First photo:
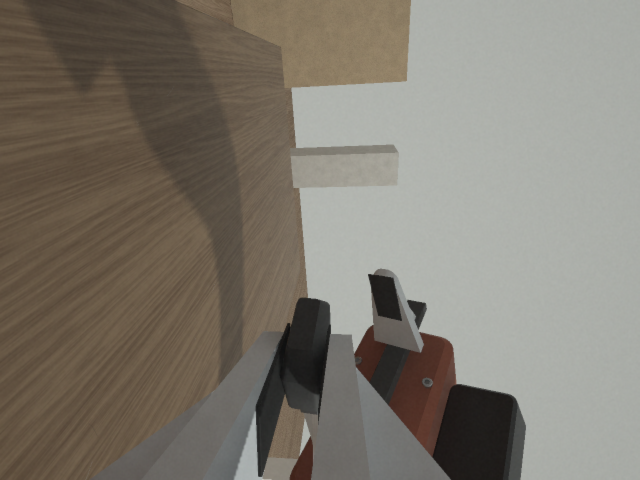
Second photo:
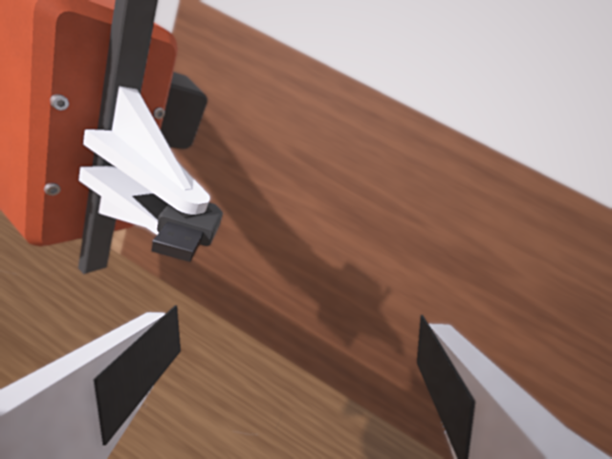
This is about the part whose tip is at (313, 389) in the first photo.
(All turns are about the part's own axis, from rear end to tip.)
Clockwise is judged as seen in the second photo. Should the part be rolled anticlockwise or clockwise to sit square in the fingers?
Clockwise
